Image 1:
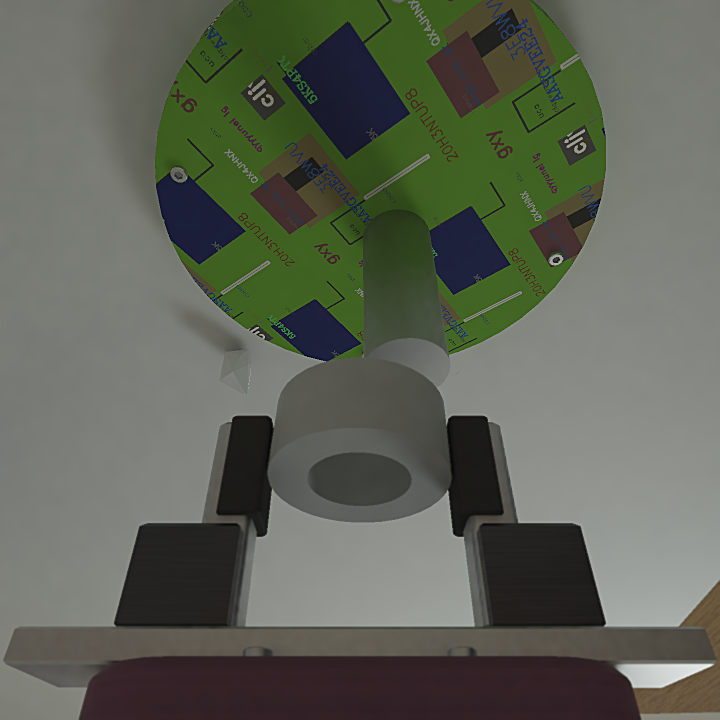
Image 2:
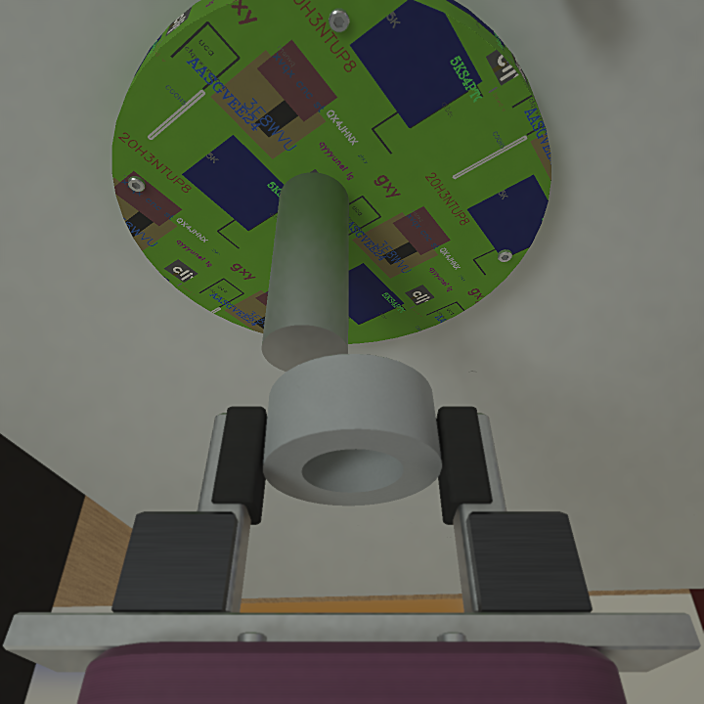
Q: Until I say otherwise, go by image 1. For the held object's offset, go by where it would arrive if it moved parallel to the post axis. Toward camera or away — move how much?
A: 1 mm away from the camera.
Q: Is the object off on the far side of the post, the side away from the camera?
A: No
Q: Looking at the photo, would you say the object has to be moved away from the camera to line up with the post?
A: Yes
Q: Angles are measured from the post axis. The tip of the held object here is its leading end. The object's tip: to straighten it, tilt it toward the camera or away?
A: Away, by 2°.
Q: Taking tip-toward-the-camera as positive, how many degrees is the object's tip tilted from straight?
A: 2 degrees
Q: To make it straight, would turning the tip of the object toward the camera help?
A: No
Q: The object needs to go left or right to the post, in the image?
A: Right
